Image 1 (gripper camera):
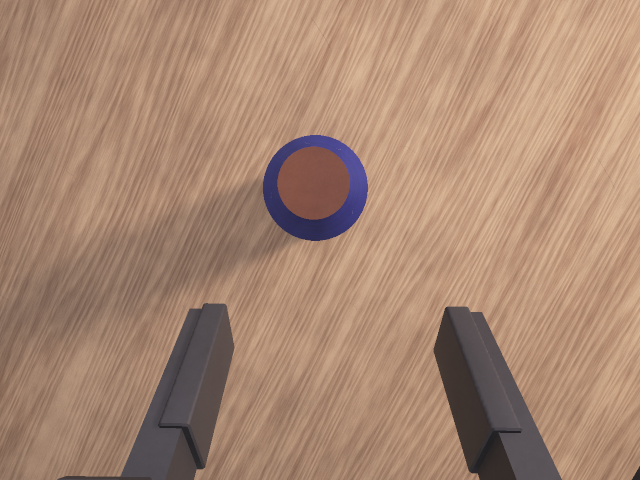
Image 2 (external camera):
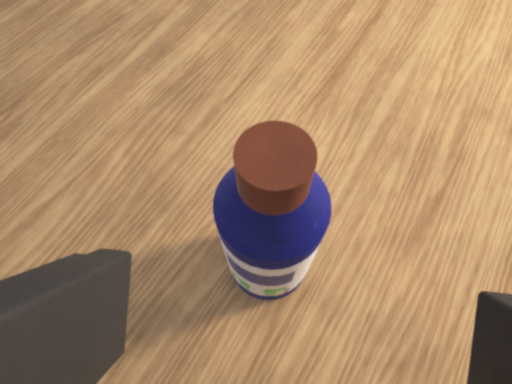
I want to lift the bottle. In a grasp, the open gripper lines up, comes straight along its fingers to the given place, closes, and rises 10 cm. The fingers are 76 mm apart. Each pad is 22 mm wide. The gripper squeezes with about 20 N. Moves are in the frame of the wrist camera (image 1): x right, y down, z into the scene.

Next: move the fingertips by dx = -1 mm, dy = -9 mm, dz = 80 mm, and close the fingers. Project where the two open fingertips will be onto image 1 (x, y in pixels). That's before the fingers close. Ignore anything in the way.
[262, 278] and [392, 280]

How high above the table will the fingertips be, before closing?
57 mm

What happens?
The fingers miss it, and close on air.

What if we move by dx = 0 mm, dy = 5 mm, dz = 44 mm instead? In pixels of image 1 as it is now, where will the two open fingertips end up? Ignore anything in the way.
[252, 316] and [409, 318]

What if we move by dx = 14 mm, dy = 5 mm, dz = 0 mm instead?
[269, 340] and [476, 343]
